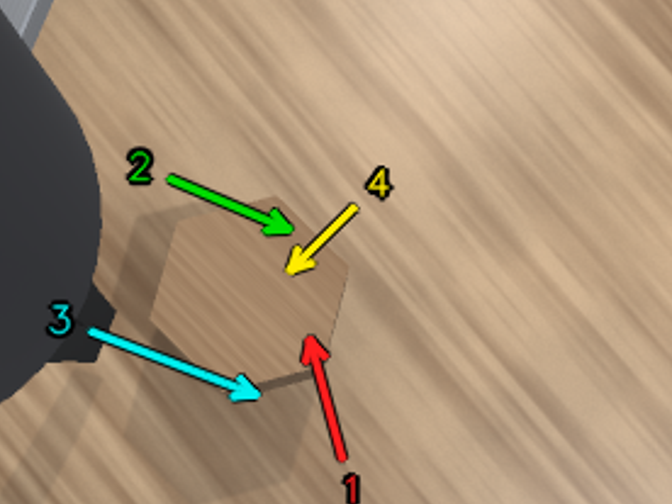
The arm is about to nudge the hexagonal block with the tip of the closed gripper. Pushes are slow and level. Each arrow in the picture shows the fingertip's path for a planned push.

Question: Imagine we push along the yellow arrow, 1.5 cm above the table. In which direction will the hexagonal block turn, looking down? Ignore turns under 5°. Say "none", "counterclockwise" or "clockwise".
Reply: none
